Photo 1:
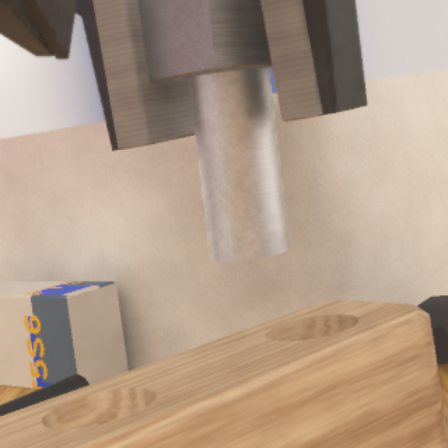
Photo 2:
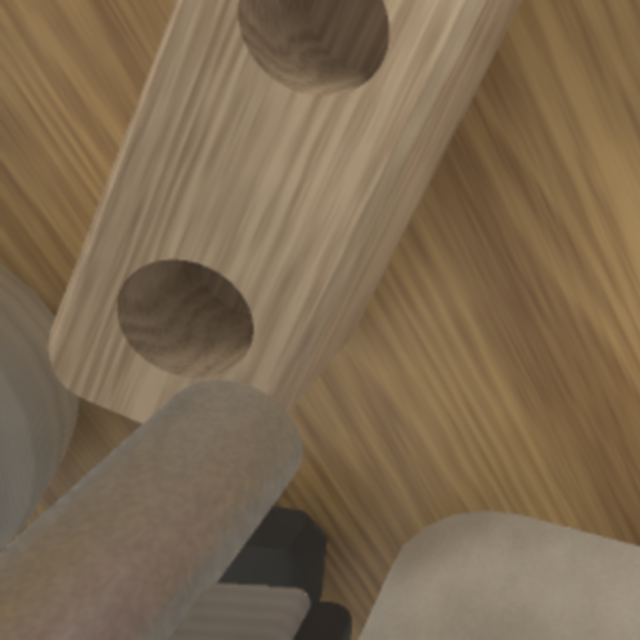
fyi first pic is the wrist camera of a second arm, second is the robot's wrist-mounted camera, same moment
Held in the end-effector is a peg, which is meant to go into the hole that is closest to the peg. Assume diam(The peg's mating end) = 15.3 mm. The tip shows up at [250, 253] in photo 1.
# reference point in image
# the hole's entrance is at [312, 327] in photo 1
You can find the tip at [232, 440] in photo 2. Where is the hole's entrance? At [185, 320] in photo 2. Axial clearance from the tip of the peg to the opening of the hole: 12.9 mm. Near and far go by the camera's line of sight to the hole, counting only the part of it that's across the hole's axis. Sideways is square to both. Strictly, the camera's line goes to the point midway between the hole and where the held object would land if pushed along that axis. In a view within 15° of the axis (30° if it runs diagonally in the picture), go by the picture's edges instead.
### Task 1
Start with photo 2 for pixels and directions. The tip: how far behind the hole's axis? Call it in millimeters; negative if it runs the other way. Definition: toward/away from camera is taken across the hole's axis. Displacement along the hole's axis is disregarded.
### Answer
-5

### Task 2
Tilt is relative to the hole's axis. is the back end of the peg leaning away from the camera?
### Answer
yes
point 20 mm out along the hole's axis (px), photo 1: [295, 214]
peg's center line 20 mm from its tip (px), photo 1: [237, 147]
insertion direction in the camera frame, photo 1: [0.15, 0.99, -0.04]
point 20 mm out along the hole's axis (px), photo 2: [39, 432]
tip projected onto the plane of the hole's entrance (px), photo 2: [296, 368]
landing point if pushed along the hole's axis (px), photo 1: [260, 322]
